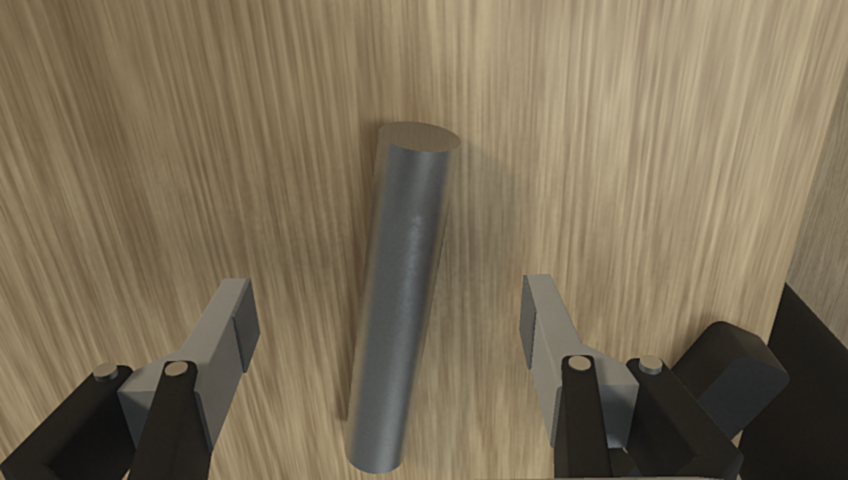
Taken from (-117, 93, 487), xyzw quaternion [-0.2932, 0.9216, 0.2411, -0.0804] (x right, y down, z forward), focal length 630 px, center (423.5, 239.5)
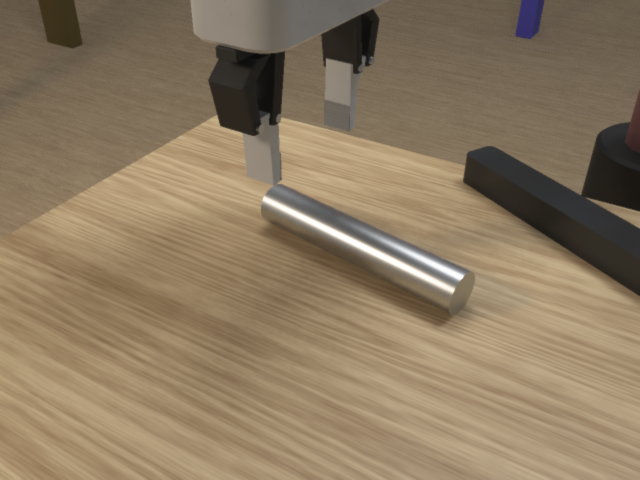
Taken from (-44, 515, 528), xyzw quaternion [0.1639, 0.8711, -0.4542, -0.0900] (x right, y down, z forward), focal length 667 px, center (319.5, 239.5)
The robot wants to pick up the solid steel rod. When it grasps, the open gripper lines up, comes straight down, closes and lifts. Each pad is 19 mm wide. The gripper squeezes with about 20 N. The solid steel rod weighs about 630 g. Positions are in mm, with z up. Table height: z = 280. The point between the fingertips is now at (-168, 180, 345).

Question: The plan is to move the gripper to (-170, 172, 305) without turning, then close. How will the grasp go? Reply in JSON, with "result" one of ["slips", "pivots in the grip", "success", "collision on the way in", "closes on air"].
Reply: {"result": "slips"}

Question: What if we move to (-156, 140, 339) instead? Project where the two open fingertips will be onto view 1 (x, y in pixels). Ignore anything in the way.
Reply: (296, 162) and (585, 158)

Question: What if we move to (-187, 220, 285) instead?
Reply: (286, 307) and (473, 305)
